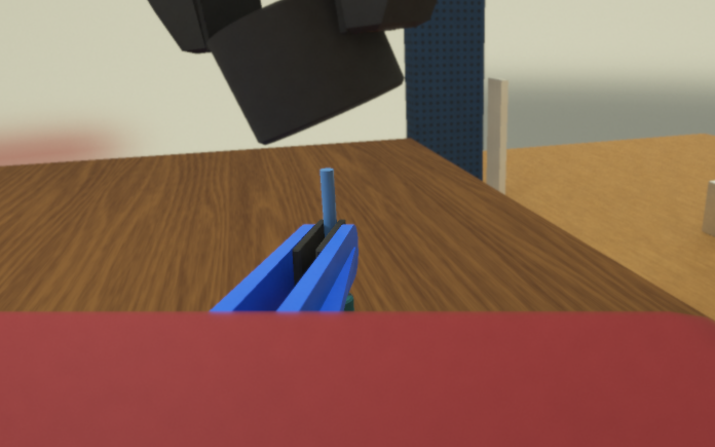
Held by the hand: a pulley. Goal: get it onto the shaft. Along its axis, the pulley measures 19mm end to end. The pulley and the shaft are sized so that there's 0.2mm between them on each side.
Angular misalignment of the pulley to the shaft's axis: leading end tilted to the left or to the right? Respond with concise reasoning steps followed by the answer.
Leading end at (334, 113)
10 mm back along its center line: (309, 61)
If it were straight, that would be at (330, 56)
The difference has a component of 21.8 px to the left
At about 5.8 px/mm, that's 21.8 / 5.8 = 3.8 mm
Its tail end leans asin(3.8 / 10) = 22° that way, so its leading end points to the right
Answer: Right
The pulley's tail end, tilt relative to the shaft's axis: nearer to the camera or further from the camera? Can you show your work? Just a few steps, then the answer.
If it were straight, the pulley would be seen about 82° from end-on
It's seen about 88° from end-on
Its tail end leans 88 - 82 = 6° further from the camera, so its leading end points nearer to the camera
Answer: Further
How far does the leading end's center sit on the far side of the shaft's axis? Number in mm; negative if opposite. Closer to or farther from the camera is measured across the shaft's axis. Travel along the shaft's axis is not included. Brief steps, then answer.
Leading end at (334, 113), shaft at (326, 169)
Gap along the axis ≈ 23.5 mm
Pushed straight on, it lands at (341, 235)
Its miss has a component of 64.1 px nearer to the camera
Scale that way ≈ 1.13 px/mm
Offset = 64.1 / 1.13 = 56.7 mm
Answer: -56.7
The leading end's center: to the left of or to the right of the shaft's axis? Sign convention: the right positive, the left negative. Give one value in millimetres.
2.4
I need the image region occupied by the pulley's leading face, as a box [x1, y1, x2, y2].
[260, 82, 406, 147]
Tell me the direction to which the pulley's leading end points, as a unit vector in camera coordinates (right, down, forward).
[0.39, 0.88, 0.27]
